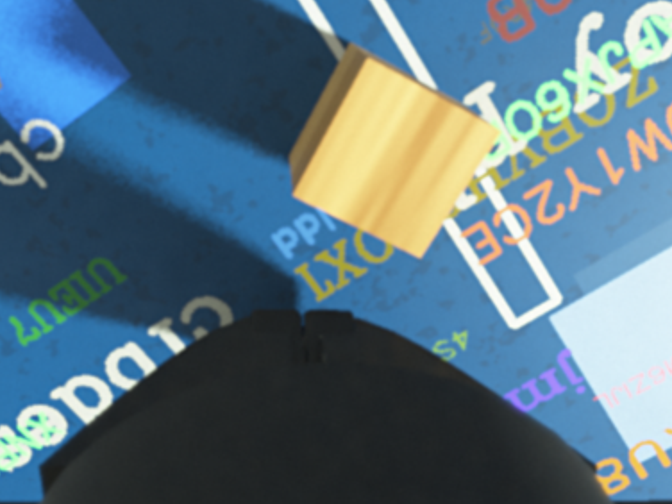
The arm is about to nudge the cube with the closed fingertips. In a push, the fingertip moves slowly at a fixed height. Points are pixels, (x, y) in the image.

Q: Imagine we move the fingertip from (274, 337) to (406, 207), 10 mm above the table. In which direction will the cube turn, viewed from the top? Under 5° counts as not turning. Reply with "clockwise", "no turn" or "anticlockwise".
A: anticlockwise
